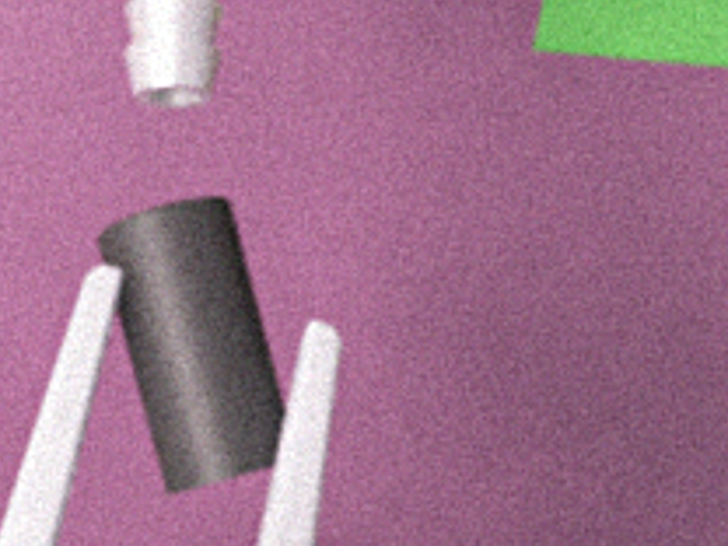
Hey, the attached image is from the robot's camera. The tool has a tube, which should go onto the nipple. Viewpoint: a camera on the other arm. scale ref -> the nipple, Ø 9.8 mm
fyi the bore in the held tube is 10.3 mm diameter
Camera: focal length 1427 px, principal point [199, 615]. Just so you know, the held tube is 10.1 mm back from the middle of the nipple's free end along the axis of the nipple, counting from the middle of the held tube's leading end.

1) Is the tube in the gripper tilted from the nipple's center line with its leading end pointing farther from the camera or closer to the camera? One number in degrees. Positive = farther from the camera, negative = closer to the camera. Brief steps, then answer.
If it were straight, the tube would be seen about 76° from end-on
It's seen about 79° from end-on
Its rear end leans 79 - 76 = 3° farther from the camera, so its leading end points closer to the camera
Final answer: -3
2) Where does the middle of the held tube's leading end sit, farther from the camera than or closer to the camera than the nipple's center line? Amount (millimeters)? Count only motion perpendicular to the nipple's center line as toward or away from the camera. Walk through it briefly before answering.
Leading end at [163, 218], nipple at [173, 96]
Gap along the axis ≈ 10.1 mm
Pushed straight on, it lands at [164, 123]
Its miss has a component of 26.6 px farther from the camera
Scale that way ≈ 3.06 px/mm
Offset = 26.6 / 3.06 = 8.7 mm
Final answer: 8.7 mm farther
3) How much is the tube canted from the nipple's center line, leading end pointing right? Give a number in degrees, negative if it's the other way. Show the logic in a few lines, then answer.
Leading end at [163, 218]
20 mm back along its center line: [212, 399]
If it were straight, that would be at [160, 405]
The difference has a component of 51.7 px right
At about 9.23 px/mm, that's 51.7 / 9.23 = 5.6 mm
Its rear end leans asin(5.6 / 20) = 16° that way, so its leading end points left
Final answer: -16
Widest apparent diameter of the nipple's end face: 75 px
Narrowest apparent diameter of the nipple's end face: 25 px
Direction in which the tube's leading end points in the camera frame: [-0.26, -0.96, -0.08]
